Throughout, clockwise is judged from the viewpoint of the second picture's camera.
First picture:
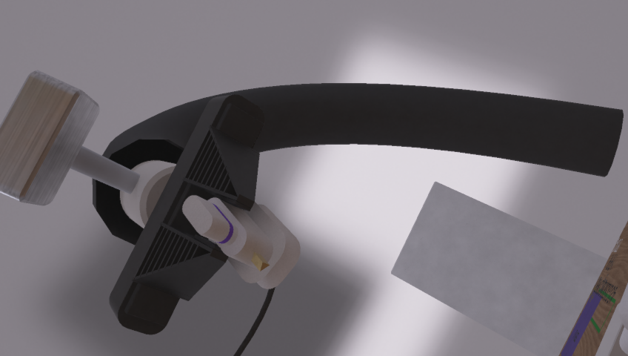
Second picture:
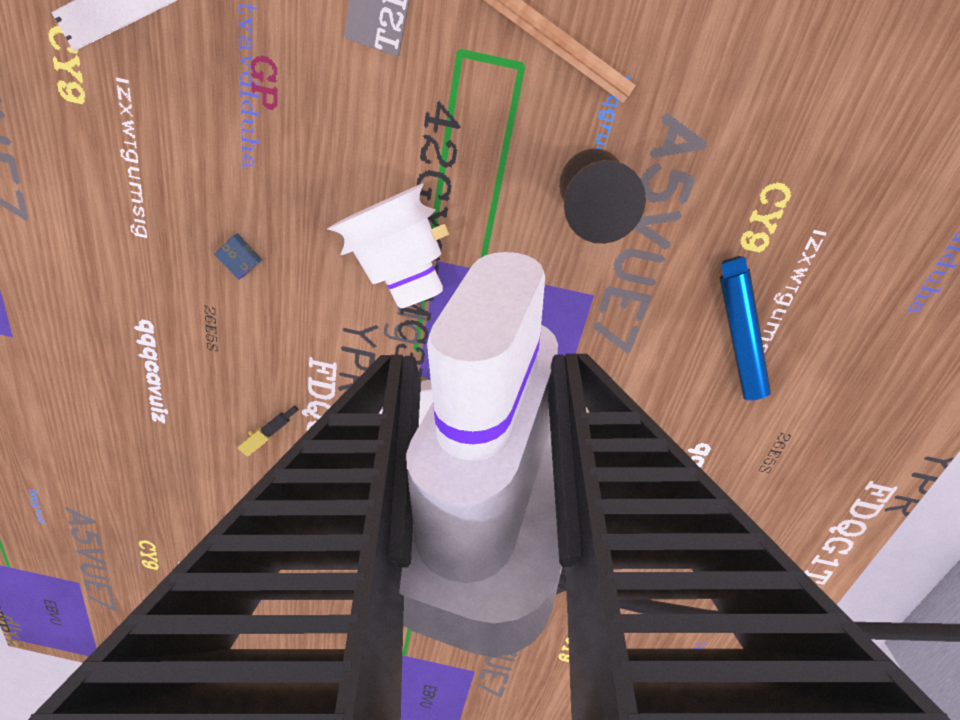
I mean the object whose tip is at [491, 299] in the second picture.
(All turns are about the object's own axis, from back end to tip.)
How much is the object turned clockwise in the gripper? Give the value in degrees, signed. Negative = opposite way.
19
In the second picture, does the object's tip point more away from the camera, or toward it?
Toward
